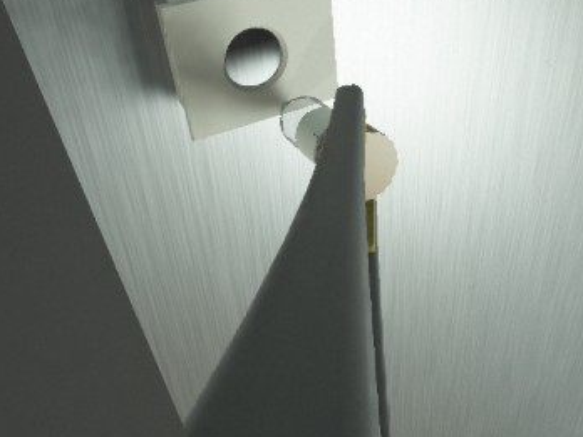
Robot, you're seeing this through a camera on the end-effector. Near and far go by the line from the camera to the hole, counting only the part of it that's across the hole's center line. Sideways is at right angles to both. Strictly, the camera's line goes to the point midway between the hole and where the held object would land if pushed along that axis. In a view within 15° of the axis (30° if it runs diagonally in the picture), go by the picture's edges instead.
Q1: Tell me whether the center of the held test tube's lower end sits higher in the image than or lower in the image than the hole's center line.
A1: lower

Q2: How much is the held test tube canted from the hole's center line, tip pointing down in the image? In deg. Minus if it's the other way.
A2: 3

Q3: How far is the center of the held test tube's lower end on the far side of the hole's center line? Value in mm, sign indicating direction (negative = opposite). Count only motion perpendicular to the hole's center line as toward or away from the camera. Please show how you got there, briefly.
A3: Tip at (286, 106), hole at (255, 59)
Gap along the axis ≈ 1.2 mm
Pushed straight in, it lands at (284, 105)
Its miss has a component of 51.9 px away from the camera
Scale that way ≈ 3.09 px/mm
Offset = 51.9 / 3.09 = 16.8 mm
Final answer: 16.8

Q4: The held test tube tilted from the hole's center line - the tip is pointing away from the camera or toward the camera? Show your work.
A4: Tip at (286, 106)
30 mm back along its center line: (332, 142)
If it were straight, that would be at (333, 151)
The difference has a component of 6.8 px toward the camera
At about 3.11 px/mm, that's 6.8 / 3.11 = 2.2 mm
Its tail end leans asin(2.2 / 30) = 4° that way, so its tip points away from the camera
Final answer: away

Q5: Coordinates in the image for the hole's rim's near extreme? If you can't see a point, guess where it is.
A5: (234, 39)

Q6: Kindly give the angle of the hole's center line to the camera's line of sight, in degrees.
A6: 28°

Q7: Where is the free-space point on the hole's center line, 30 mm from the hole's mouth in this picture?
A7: (301, 99)
